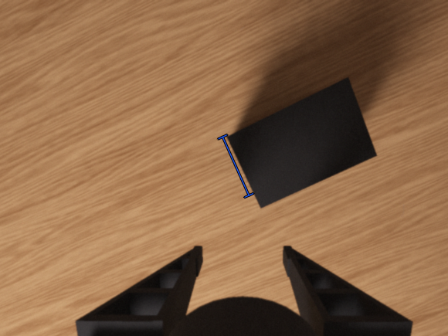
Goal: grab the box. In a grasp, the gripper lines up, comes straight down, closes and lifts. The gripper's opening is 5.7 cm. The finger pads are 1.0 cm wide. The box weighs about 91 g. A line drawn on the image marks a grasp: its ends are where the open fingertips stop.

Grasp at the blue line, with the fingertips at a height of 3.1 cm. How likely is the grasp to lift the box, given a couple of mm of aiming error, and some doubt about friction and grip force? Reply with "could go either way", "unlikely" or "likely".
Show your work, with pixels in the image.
Open fingertips: (222, 136) and (248, 195)
Way in: a finger hits the box at (258, 202).
Answer: unlikely
